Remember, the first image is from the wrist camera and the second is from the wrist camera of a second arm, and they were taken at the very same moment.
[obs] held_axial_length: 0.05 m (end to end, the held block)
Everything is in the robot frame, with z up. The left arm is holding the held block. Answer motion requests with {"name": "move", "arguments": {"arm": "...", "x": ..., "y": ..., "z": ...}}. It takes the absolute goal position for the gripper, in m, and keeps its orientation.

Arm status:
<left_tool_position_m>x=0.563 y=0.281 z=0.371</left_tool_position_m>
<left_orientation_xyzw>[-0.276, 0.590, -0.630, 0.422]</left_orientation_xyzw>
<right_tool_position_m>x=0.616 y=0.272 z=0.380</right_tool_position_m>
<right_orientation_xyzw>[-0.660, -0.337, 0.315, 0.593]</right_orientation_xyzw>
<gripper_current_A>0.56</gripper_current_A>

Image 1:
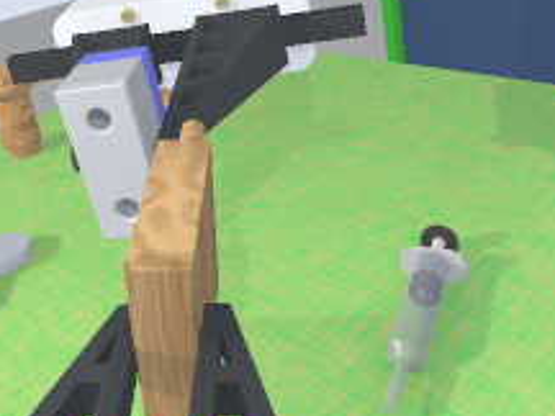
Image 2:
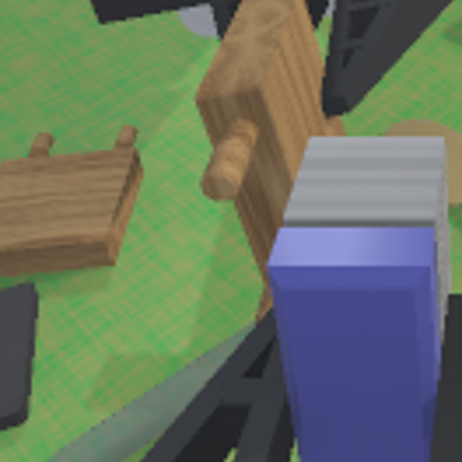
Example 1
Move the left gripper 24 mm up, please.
{"name": "move", "arguments": {"arm": "left", "x": 0.563, "y": 0.281, "z": 0.395}}
